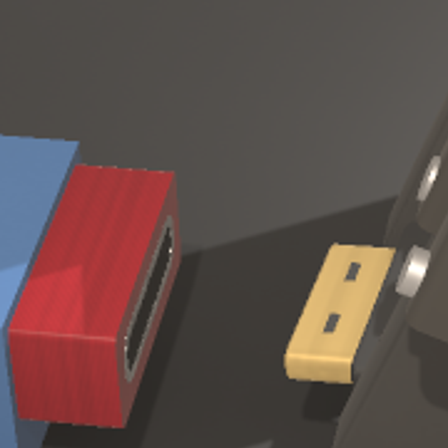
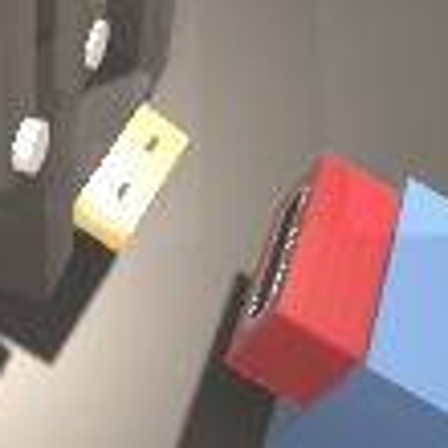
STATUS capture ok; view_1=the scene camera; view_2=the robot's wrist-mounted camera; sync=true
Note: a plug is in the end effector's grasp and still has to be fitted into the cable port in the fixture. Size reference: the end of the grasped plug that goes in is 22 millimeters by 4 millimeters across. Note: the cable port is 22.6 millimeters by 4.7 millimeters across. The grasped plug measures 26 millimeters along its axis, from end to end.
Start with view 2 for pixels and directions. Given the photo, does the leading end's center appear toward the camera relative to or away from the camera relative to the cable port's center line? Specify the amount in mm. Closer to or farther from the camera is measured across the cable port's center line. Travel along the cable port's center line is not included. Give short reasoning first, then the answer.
View 2: leading end at x=154, y=192, cable port at x=276, y=253
View 1: leading end at x=310, y=309, cable port at x=149, y=296
Let g be the gap along the axis, d the offset away from view 2's camera, and s the offset downward in view 2
s ≈ 1.1 mm
In view 2 it looks 17.2 mm out along the axis: 0.97 g + 0.22 d = 17.2
In view 1 it looks -0.1 mm across the axis (down is positive): 0.99 d + 0.12 s = -0.1
Solving: g = 17.8 mm, d = -0.2 mm
So: toward, 0.2 mm
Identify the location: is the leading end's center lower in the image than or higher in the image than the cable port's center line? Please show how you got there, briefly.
Leading end at x=154, y=192, cable port at x=276, y=253
Gap along the axis ≈ 17.7 mm
Pushed straight in, it lands at x=272, y=261
Its miss has a component of 8.6 px down in the image
Scale that way ≈ 7.83 px/mm
Offset = 8.6 / 7.83 = 1.1 mm
So: lower
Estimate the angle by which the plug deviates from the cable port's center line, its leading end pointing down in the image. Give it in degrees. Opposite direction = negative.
7
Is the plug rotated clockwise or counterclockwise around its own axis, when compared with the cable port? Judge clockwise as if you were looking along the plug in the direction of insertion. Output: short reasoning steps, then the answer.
Across its leading end, its midline runs from x=119, y=248 to x=185, y=142
Matched to the cable port, that would run from x=121, y=246 to x=183, y=144
So it's rolled about 2° clockwise
So: clockwise
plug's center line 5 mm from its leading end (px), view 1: x=354, y=313
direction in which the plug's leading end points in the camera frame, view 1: [-0.97, -0.08, 0.22]
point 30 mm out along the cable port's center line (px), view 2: x=75, y=137
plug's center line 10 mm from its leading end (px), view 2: x=91, y=146
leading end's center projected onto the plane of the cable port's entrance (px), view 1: x=152, y=295
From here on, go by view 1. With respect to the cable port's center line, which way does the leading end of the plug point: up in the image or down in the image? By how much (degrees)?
0°
